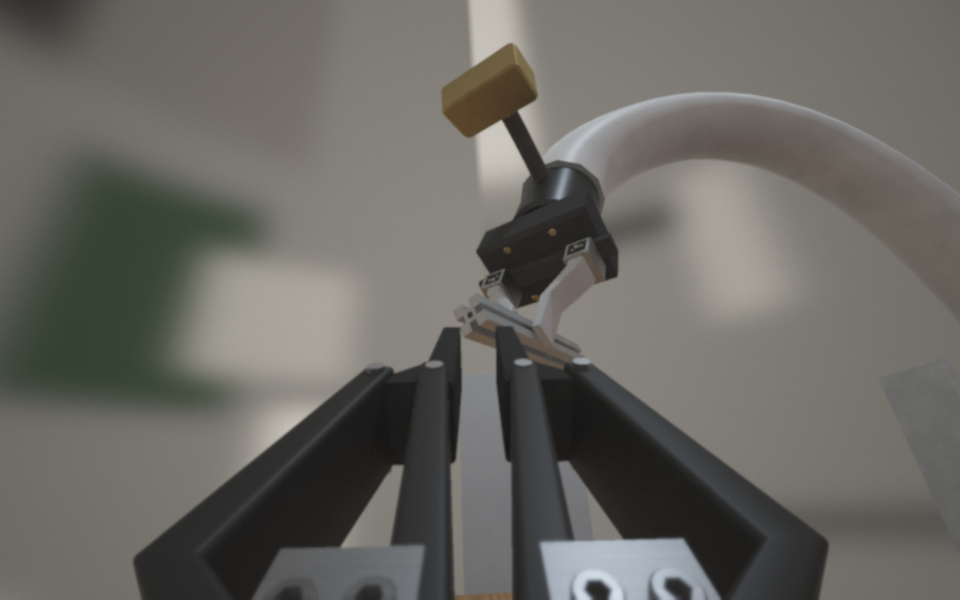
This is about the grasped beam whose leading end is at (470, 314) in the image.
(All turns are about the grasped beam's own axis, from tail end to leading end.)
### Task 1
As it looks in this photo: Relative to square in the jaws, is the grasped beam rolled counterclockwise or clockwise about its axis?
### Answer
counterclockwise
